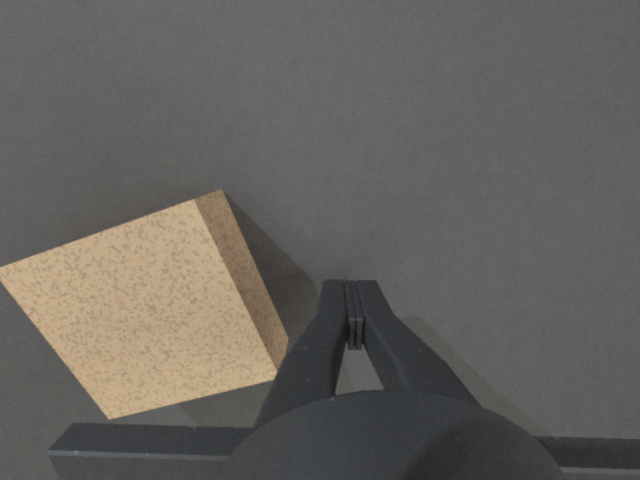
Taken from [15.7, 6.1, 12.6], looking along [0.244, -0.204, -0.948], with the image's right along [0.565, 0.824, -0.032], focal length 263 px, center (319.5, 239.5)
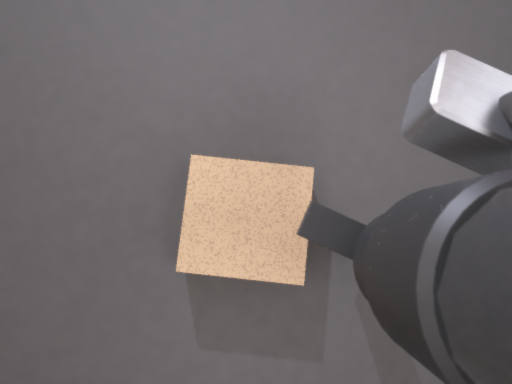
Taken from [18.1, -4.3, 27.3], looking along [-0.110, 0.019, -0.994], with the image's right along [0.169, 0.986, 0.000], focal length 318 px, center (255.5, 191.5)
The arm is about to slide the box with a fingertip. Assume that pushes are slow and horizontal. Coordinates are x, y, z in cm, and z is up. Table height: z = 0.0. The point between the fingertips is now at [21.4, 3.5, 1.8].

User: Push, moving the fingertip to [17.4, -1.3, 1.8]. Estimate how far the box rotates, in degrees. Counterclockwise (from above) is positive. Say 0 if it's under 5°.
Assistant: 11
